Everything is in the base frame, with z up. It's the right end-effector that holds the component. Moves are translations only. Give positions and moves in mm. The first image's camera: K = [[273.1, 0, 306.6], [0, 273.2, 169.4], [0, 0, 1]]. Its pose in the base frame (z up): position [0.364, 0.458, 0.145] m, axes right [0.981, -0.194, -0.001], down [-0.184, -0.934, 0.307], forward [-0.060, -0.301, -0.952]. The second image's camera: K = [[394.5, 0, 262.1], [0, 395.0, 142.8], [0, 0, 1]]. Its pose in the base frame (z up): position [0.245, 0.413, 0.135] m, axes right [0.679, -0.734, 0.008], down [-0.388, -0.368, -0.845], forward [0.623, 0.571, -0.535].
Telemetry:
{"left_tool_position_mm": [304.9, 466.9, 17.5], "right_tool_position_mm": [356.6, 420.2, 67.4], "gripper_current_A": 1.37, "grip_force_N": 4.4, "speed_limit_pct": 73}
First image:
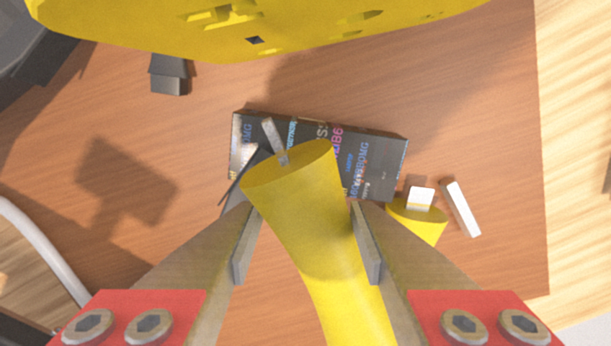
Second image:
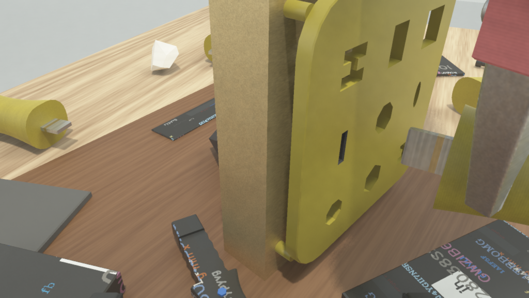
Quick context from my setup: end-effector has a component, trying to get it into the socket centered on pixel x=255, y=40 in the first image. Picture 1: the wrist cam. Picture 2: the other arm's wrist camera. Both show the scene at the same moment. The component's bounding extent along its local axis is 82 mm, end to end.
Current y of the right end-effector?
420.2 mm
